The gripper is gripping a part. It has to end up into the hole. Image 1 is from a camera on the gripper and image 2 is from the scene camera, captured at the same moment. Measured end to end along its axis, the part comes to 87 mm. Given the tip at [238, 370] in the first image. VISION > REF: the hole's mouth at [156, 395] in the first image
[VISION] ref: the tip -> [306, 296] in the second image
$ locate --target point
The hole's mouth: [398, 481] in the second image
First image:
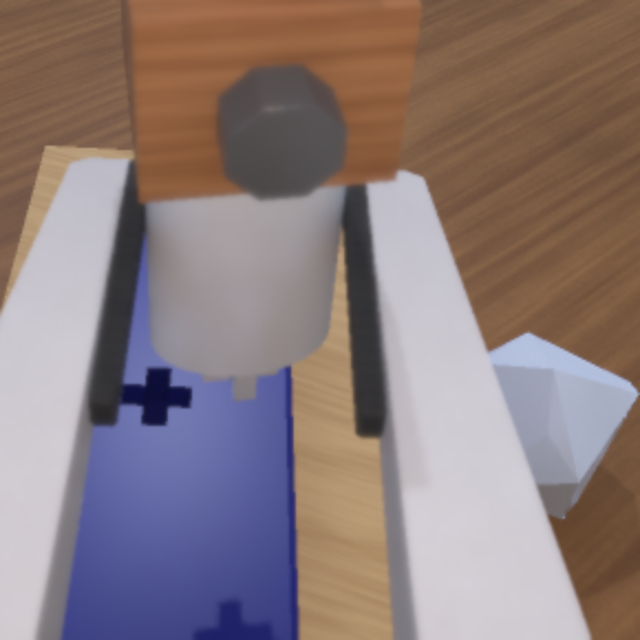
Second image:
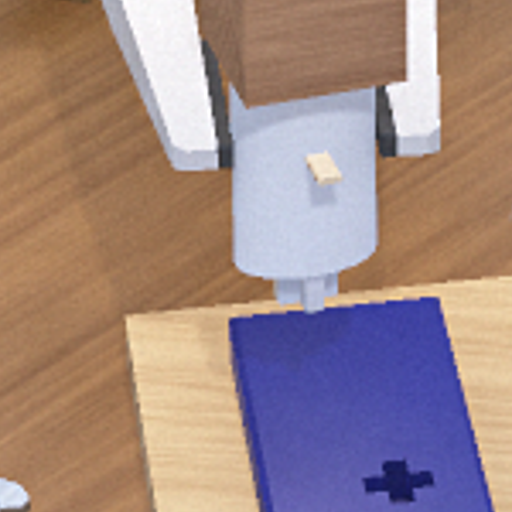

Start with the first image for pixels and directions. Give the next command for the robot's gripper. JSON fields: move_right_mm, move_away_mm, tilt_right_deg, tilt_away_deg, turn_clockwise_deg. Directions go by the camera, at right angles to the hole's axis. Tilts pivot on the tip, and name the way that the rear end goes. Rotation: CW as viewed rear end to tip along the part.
{"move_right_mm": -10.9, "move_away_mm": 15.1, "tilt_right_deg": 2, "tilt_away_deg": 2, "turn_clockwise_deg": 10}

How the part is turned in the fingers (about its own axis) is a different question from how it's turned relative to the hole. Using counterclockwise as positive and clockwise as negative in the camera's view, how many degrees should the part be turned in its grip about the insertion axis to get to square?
-10.5°

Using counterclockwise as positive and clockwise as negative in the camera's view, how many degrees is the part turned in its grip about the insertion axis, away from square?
+10.5°
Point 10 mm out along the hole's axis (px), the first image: [157, 350]
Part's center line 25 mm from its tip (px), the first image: [244, 226]
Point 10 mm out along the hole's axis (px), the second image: [396, 428]
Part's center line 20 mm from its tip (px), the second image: [304, 181]
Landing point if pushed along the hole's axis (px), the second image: [311, 429]
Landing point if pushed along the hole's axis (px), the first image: [228, 490]

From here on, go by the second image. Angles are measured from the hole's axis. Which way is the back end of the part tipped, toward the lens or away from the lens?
Away from the lens
